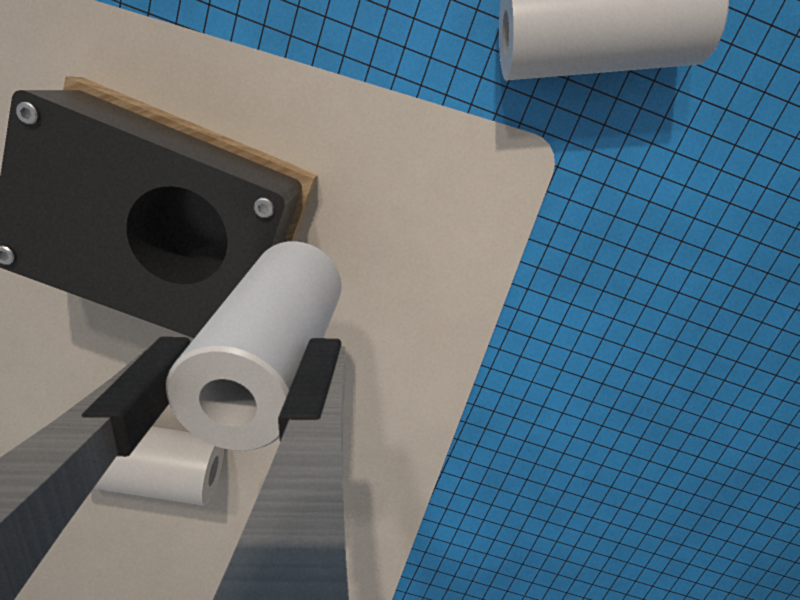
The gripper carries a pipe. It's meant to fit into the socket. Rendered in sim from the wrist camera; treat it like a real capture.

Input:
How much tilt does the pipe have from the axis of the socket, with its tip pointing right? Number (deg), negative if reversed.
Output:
3

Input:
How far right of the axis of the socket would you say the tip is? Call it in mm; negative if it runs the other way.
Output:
37

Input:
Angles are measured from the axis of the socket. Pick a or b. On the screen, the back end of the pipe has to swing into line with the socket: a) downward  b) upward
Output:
b

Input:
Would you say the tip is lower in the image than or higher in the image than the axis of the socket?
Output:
Lower

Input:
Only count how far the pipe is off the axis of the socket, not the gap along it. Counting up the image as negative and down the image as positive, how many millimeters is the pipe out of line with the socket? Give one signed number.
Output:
+14 mm

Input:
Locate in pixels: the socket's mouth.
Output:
(177, 236)

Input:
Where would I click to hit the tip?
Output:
(297, 282)

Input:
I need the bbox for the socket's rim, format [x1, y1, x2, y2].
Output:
[126, 186, 227, 284]

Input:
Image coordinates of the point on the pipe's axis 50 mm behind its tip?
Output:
(244, 375)

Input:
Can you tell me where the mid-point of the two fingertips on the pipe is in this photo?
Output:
(251, 355)

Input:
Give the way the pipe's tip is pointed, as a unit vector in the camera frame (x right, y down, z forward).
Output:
[0.08, -0.44, 0.89]

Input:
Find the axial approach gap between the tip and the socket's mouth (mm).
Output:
3 mm

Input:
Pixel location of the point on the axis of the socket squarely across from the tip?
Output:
(172, 239)

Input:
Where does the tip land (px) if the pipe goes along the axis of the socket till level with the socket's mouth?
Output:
(299, 279)
